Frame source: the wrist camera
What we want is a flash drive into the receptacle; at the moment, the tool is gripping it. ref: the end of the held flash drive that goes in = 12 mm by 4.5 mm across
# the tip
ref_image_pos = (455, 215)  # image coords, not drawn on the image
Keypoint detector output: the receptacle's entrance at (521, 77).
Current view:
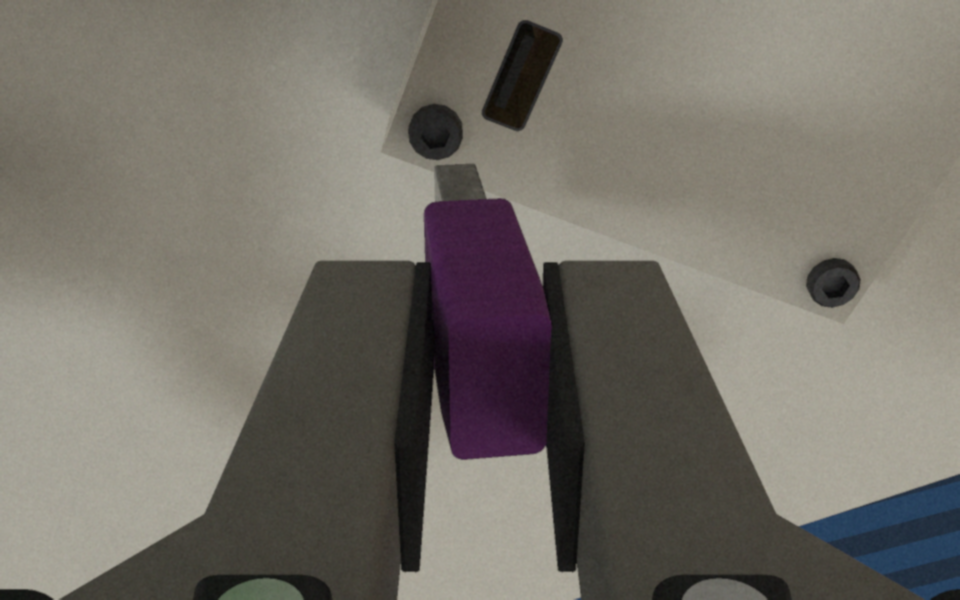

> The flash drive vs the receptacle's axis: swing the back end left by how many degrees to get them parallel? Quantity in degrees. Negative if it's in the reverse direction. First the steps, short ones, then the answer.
Tip at (455, 215)
30 mm back along its center line: (493, 363)
If it were straight, that would be at (447, 368)
The difference has a component of 45.3 px right
At about 12.09 px/mm, that's 45.3 / 12.09 = 3.7 mm
Its back end leans asin(3.7 / 30) = 7° that way, so its tip points left
Answer: +7
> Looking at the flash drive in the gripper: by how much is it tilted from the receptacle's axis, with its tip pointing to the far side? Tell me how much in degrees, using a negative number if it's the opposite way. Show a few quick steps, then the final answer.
Tip at (455, 215)
30 mm back along its center line: (493, 363)
If it were straight, that would be at (447, 368)
The difference has a component of 2.2 px to the near side
At about 10.07 px/mm, that's 2.2 / 10.07 = 0.2 mm
Its back end leans asin(0.2 / 30) = 0° that way
Answer: 0
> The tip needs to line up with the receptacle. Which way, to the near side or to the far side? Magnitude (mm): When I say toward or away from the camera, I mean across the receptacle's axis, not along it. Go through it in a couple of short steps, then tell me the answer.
Tip at (455, 215), receptacle at (521, 77)
Gap along the axis ≈ 21.2 mm
Pushed straight in, it lands at (459, 144)
Its miss has a component of 65.7 px to the far side
Scale that way ≈ 7.65 px/mm
Offset = 65.7 / 7.65 = 8.6 mm
Answer: near side, 8.6 mm
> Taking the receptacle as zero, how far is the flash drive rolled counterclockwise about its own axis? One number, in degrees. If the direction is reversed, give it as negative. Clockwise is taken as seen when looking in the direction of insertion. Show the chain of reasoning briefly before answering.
Across its tip, its midline runs from (435, 216) to (475, 213)
Matched to the receptacle, that would run from (436, 208) to (474, 221)
So it's rolled about 22° counterclockwise
Answer: +22
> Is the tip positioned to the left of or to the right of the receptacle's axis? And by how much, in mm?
left, 8.1 mm
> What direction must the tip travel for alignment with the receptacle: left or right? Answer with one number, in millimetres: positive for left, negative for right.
-8.1
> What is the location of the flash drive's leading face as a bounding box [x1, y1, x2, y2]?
[433, 162, 476, 265]
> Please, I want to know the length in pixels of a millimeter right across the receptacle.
8.1
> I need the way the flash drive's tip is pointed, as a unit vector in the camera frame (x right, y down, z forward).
[-0.13, -0.49, 0.87]
